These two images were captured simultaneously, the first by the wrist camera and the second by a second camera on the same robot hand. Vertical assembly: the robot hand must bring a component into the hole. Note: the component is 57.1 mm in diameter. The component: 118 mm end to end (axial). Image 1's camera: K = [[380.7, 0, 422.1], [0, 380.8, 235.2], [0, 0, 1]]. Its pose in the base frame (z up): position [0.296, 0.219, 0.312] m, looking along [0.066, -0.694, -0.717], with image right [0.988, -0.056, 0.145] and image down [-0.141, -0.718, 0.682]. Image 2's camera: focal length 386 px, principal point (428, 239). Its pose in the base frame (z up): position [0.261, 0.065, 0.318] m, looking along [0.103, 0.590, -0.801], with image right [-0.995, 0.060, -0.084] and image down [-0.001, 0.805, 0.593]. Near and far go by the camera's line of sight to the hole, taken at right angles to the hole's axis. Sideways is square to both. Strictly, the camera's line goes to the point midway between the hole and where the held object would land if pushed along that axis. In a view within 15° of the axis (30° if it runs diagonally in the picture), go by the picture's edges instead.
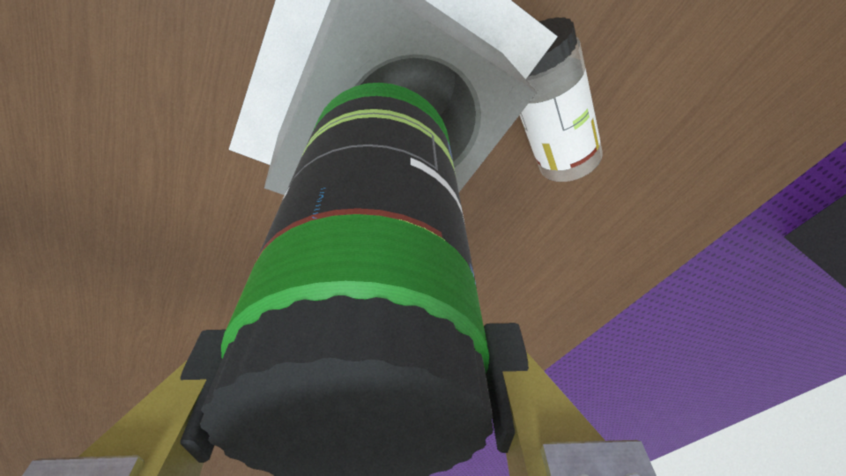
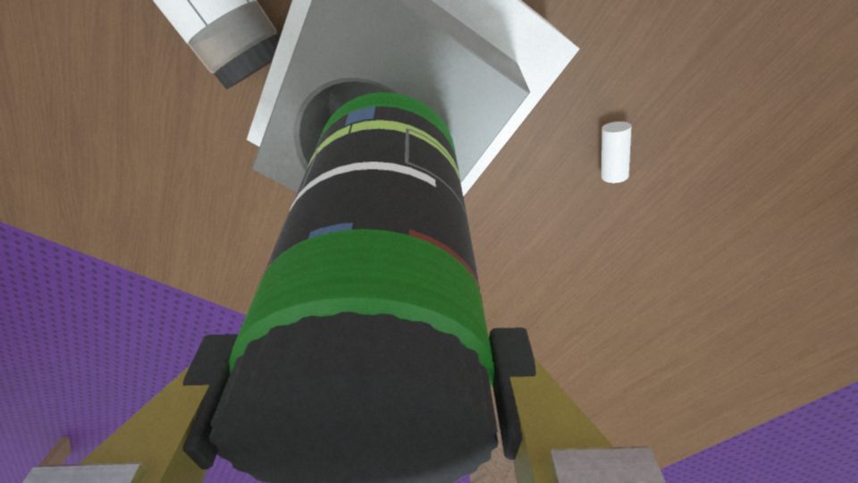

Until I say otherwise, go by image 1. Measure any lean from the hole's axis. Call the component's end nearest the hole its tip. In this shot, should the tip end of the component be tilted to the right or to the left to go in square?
It should be tilted to the left.

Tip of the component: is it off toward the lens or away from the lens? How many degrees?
Away from the lens, 4°

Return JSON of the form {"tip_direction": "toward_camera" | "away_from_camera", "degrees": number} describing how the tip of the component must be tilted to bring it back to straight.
{"tip_direction": "toward_camera", "degrees": 4}
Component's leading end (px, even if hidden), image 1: (382, 149)
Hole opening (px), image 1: (413, 127)
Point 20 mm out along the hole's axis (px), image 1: (419, 150)
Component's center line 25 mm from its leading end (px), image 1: (379, 180)
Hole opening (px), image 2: (361, 149)
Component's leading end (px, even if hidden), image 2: (388, 158)
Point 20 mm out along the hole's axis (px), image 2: (350, 168)
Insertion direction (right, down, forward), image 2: [0.08, -0.59, 0.80]
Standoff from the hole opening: 13 mm
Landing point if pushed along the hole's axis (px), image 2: (393, 145)
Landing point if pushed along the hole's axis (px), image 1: (380, 134)

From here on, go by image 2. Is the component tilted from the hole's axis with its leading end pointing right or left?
Left
